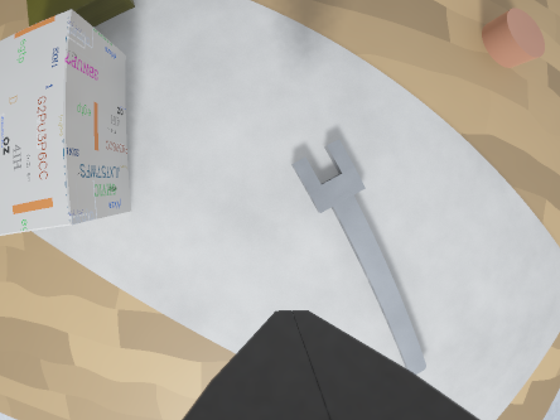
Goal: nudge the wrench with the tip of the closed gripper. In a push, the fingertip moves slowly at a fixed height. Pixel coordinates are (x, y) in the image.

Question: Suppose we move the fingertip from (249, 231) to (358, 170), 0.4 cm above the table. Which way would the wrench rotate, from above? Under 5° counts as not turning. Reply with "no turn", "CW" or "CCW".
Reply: CW
